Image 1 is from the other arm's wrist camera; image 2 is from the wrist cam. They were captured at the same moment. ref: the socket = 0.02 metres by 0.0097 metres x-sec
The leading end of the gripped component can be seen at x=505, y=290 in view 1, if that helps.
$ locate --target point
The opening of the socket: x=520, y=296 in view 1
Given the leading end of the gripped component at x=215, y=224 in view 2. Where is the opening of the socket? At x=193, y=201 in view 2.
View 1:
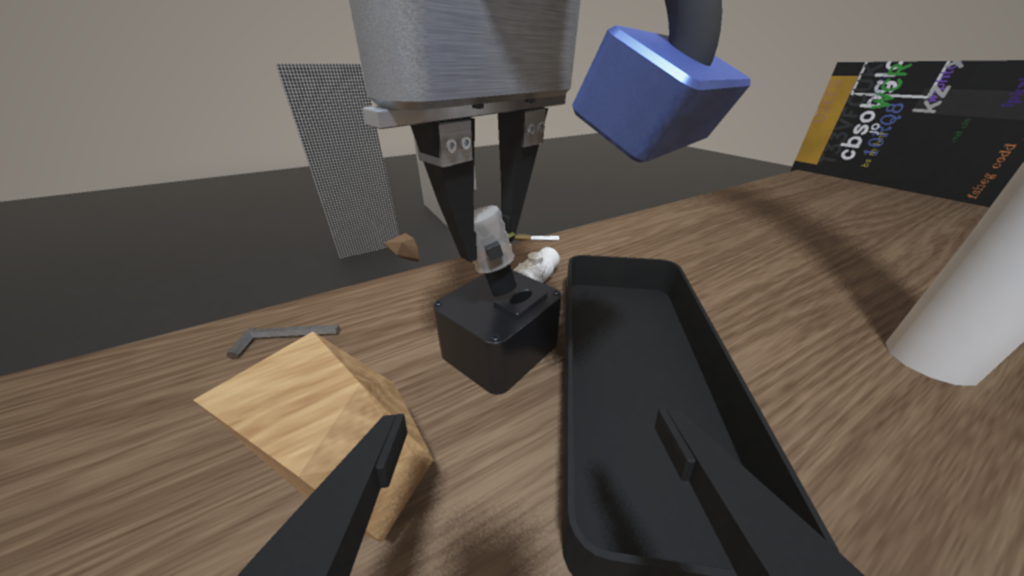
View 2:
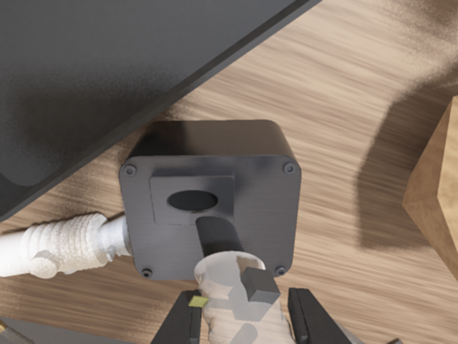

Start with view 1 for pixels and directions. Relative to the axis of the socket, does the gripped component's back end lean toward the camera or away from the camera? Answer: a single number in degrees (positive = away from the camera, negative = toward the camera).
-6
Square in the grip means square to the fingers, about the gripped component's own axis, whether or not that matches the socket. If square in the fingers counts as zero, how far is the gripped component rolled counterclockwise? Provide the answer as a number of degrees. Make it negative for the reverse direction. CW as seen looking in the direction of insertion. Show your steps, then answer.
Across its tip, its midline runs from x=494, y=295 to x=516, y=285
Square in the fingers, that would run from x=497, y=298 to x=512, y=283
So it's rolled about 29° clockwise
=> -29
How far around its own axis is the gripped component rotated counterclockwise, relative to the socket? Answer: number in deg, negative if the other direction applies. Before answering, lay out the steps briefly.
Across its tip, its midline runs from x=494, y=295 to x=516, y=285
Matched to the socket, that would run from x=497, y=298 to x=512, y=283
So it's rolled about 28° clockwise
=> -28
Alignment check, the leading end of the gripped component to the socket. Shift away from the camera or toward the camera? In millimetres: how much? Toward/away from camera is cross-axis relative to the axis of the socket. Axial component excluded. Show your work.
View 1: tip at x=505, y=290, socket at x=520, y=296
View 2: tip at x=215, y=224, socket at x=193, y=201
Let g be the gap along the axis, d the offset away from view 1's camera, and s the offset to the right in view 1
s ≈ -10.5 mm
In view 1 it looks 3.7 mm out along the axis: 0.82 g + 0.57 d + 0.02 s = 3.7
In view 2 it looks 9.8 mm across the axis (right is positive): -0.61 d - 0.79 s = 9.8
Solving: g = 6.5 mm, d = -2.5 mm
=> 2.5 mm away
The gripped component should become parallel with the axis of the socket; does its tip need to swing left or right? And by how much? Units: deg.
14° left
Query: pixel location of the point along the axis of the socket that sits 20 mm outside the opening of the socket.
x=521, y=270
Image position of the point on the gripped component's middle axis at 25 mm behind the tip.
x=494, y=260
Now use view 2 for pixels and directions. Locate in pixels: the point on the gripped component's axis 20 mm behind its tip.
x=228, y=263
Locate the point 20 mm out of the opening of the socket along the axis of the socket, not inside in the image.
x=188, y=233
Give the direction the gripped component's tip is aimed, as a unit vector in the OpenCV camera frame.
[-0.25, -0.53, 0.81]
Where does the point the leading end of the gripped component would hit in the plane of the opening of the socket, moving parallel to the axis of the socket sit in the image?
x=215, y=214
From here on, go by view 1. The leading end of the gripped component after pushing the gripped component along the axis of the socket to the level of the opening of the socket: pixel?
x=505, y=298
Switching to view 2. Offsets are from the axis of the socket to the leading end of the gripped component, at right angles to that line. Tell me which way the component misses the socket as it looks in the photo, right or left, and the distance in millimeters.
Right, 9.4 millimeters
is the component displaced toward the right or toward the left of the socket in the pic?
toward the right
